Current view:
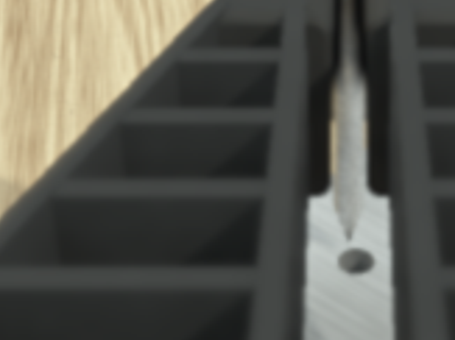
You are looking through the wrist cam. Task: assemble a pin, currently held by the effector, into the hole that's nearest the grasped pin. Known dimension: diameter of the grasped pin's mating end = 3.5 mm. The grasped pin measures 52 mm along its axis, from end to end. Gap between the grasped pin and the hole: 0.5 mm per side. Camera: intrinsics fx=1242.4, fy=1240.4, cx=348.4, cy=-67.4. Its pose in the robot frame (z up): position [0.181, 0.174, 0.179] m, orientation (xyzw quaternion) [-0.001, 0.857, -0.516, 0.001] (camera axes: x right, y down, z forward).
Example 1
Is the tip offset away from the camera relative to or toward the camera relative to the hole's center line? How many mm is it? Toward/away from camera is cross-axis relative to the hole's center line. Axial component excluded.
1.4 mm away
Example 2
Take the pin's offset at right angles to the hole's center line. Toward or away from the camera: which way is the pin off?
Away from the camera
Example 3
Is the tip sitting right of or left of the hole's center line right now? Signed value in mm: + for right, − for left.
-0.9
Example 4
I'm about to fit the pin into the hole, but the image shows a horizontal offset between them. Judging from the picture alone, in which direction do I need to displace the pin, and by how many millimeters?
Right, 0.9 mm.
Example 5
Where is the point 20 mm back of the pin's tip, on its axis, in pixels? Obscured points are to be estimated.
(348, 100)
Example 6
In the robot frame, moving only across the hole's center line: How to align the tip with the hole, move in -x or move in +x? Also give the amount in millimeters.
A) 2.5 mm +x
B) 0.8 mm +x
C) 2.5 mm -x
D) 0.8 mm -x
D
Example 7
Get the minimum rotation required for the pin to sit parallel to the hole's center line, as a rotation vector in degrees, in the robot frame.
[0, 0, 0]
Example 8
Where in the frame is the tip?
(348, 239)
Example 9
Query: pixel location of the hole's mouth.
(356, 261)
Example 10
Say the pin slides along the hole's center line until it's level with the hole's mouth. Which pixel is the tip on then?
(348, 252)
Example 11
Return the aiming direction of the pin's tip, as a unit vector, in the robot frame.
[0.00, 0.00, -1.00]
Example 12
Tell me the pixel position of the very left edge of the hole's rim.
(337, 261)
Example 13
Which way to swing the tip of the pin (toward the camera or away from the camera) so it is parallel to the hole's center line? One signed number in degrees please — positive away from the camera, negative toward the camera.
0.0
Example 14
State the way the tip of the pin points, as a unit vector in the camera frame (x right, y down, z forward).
[0.00, 0.88, 0.47]
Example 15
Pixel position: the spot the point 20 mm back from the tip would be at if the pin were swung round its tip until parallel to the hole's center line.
(348, 100)
